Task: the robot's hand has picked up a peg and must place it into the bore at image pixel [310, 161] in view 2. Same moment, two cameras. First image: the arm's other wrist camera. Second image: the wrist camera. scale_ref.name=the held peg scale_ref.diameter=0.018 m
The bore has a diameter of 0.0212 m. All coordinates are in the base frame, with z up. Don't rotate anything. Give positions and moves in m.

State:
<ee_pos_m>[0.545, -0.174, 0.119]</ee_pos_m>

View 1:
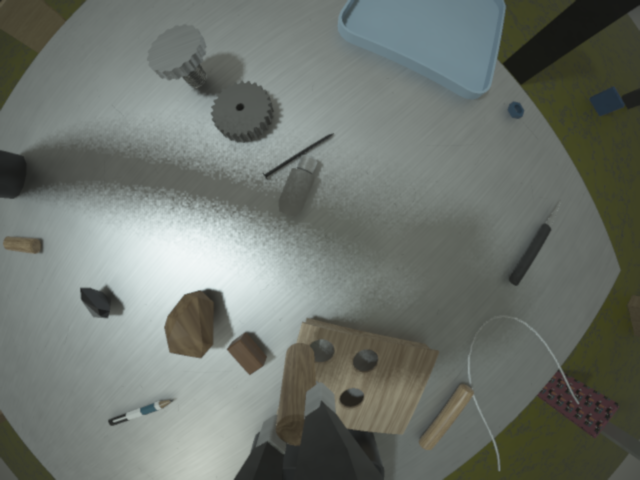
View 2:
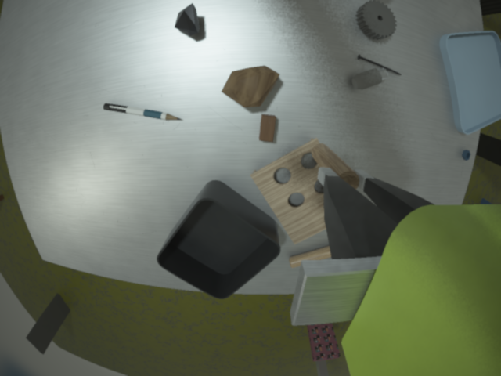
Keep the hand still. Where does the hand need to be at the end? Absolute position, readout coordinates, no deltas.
[0.545, -0.174, 0.119]
